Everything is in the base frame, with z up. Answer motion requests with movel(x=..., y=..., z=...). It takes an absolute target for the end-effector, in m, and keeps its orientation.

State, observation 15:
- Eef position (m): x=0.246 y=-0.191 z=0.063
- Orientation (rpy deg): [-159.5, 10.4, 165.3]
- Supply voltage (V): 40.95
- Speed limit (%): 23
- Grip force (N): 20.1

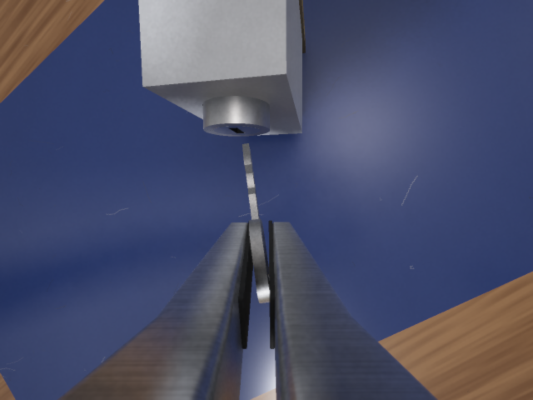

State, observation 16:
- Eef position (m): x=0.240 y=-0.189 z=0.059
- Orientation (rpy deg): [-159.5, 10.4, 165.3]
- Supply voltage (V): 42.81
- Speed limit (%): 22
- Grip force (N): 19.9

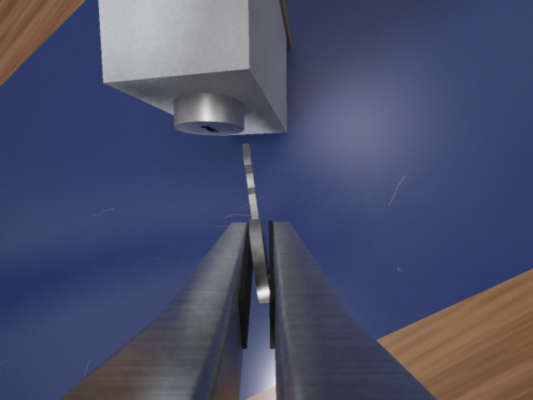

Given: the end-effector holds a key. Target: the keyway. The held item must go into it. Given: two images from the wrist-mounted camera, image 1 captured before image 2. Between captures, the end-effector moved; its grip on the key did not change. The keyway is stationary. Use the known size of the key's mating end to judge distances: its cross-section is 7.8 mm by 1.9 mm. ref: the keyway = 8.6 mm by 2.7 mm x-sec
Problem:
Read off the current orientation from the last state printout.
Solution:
[-159.5, 10.4, 165.3]

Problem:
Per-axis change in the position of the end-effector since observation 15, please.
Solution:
x=-0.006 y=0.002 z=-0.004
